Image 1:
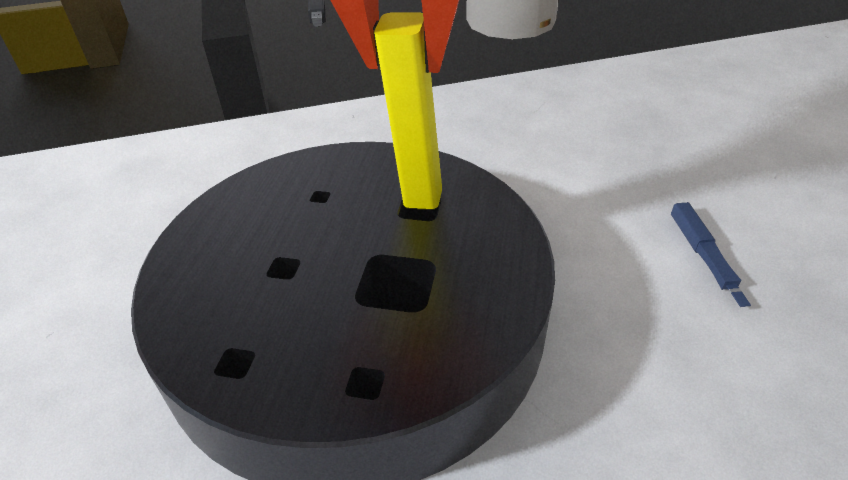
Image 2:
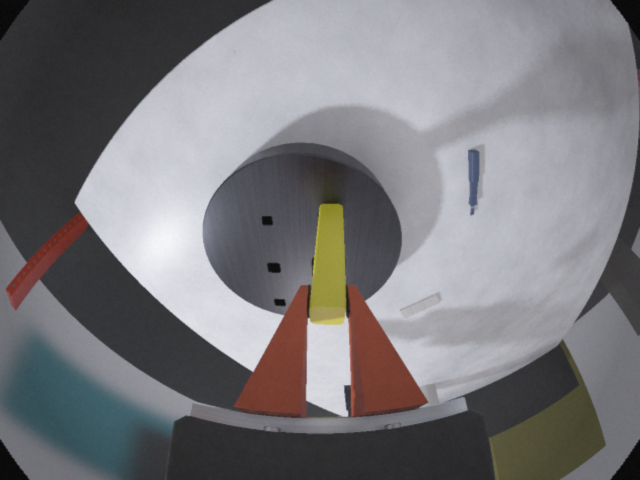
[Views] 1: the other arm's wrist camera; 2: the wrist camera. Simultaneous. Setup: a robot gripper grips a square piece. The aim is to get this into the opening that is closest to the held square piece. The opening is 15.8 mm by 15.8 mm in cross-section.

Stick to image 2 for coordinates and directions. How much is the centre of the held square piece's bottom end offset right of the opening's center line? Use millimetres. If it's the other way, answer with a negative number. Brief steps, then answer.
Tip at [331, 213], opening at [330, 220]
Gap along the axis ≈ 1.1 mm
Pushed straight in, it lands at [331, 212]
Its miss has a component of 1.4 px right
Scale that way ≈ 1.46 px/mm
Offset = 1.4 / 1.46 = 1.0 mm
=> 1.0
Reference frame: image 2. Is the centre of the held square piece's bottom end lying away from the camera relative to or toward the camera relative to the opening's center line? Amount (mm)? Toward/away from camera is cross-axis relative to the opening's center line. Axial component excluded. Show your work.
Image 2: tip at [331, 213], opening at [330, 220]
Image 1: tip at [422, 196], opening at [419, 207]
Let g be the gap along the axis, d the offset away from image 2's camera, and s the offset to the right in image 2
s ≈ 0.9 mm
In image 2 it looks -4.8 mm out along the axis: 0.51 g + 0.86 d = -4.8
In image 1 it looks 4.7 mm out along the axis: 0.77 g - 0.63 d - 0.08 s = 4.7
Solving: g = 1.1 mm, d = -6.2 mm
=> Toward, 6.2 mm
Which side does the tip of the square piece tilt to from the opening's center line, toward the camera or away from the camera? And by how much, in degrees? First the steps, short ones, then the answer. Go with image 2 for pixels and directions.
If it were straight, the square piece would be seen about 29° from end-on
It's seen about 34° from end-on
Its rear end leans 34 - 29 = 5° away from the camera, so its tip points toward the camera
=> Toward, 5°
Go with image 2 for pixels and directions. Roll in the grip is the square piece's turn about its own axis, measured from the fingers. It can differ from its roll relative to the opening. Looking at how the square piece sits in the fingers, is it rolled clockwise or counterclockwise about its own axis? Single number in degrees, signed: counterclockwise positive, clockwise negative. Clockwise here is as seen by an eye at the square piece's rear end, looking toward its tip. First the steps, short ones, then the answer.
Across its tip, its midline runs from [319, 213] to [342, 213]
Square in the fingers, that would run from [319, 213] to [342, 214]
So it's rolled about 0°
=> 0
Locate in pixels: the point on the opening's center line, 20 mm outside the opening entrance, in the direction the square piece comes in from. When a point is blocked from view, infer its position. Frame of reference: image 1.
[417, 168]
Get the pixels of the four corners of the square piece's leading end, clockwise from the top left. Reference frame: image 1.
[409, 183], [443, 184], [437, 209], [402, 207]
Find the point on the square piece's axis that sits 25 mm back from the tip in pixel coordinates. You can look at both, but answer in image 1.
[416, 150]
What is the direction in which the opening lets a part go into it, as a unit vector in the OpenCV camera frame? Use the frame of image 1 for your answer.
[0.03, 0.73, 0.68]
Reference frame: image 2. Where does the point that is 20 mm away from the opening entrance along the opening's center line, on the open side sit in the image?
[331, 237]
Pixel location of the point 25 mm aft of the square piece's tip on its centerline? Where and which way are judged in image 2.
[330, 237]
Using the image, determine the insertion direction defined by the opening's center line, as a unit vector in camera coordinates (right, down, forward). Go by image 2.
[0.00, -0.58, 0.82]
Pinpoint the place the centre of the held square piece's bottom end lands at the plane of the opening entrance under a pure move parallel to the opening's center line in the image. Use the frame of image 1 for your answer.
[423, 198]
